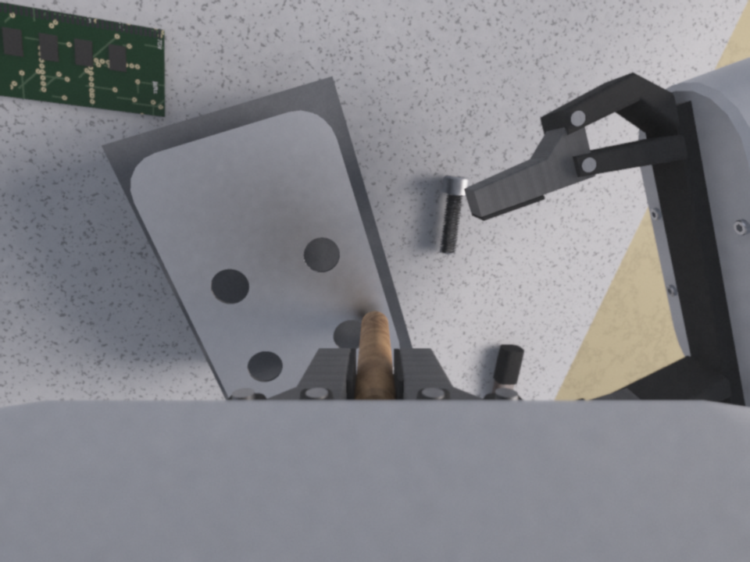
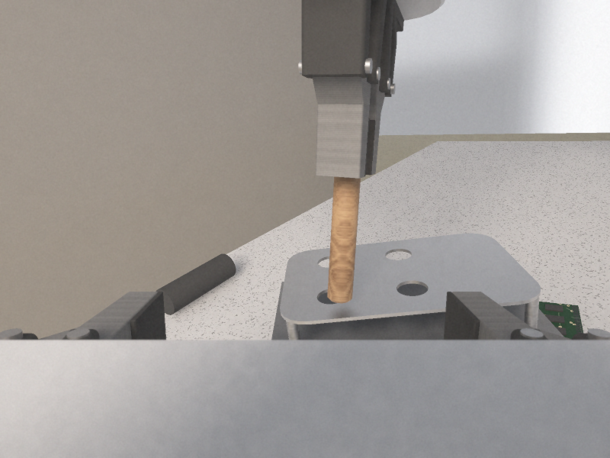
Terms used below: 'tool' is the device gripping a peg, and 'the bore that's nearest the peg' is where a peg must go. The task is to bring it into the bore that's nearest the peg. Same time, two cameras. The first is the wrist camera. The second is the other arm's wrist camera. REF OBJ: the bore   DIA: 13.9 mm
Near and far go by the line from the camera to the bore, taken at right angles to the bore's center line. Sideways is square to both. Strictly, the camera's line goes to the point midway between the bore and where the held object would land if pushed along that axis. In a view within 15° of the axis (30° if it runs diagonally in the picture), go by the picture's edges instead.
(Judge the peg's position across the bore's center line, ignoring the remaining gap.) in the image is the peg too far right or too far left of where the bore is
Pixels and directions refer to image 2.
too far right
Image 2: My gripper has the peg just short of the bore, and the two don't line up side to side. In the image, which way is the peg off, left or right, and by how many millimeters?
Right, 3.1 mm
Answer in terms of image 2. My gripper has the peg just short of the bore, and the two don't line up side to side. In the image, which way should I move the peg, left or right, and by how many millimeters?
Left, 3.1 mm
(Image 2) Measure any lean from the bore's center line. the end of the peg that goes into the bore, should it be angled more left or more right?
right
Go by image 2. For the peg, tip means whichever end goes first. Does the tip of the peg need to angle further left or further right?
Further right
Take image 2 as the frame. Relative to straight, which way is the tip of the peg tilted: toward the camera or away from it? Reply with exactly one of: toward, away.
toward
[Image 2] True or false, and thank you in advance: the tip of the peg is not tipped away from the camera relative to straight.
True
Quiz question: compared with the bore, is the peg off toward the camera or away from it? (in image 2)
Toward it
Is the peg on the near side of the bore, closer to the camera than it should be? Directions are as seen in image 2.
Yes
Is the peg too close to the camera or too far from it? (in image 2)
Too close
